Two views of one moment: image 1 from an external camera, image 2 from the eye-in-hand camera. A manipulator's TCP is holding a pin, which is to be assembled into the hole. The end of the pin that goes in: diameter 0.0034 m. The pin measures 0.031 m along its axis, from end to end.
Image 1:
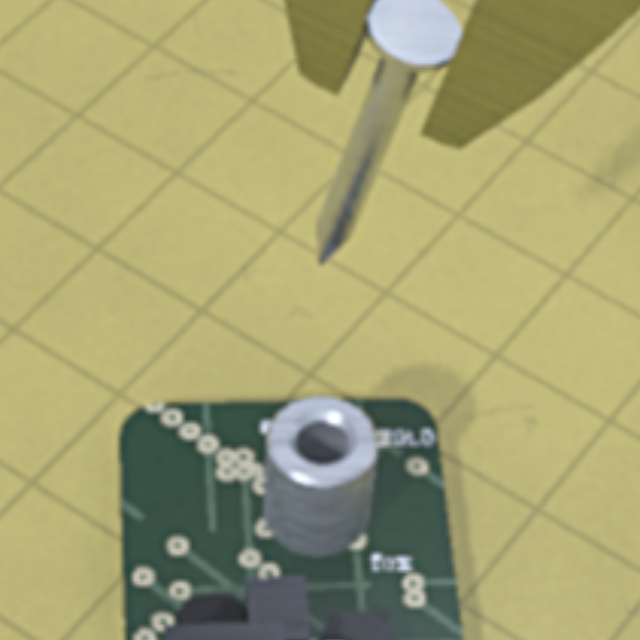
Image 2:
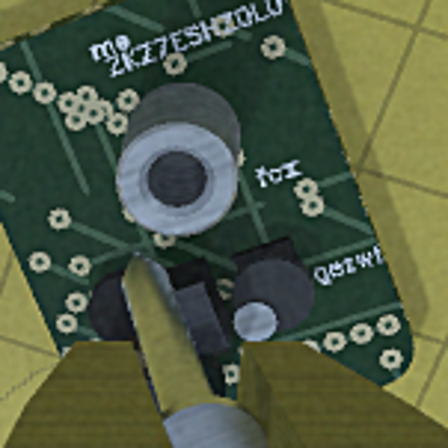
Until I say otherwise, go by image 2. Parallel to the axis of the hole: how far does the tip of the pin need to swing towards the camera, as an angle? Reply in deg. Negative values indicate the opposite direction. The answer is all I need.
1.0
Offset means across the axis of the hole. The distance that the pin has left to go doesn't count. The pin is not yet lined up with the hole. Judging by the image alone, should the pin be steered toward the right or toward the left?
Toward the right
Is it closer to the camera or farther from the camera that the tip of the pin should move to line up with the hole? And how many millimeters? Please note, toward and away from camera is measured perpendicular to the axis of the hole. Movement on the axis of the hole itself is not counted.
Farther, 1.9 mm
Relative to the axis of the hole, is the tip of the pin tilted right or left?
Left
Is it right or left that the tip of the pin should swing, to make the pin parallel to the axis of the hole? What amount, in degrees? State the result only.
Right, 11.4°
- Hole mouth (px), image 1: (322, 438)
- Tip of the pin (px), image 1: (320, 262)
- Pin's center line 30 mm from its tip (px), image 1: (411, 37)
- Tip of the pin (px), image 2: (135, 255)
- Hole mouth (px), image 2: (176, 182)
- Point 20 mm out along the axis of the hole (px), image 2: (164, 274)
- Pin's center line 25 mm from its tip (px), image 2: (189, 410)
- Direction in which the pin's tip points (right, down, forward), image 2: [0.00, -0.43, 0.90]
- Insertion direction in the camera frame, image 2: [0.20, -0.43, 0.88]
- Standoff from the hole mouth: 21.6 mm
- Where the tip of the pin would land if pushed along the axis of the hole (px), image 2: (152, 157)
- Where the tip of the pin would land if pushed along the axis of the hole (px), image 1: (308, 414)
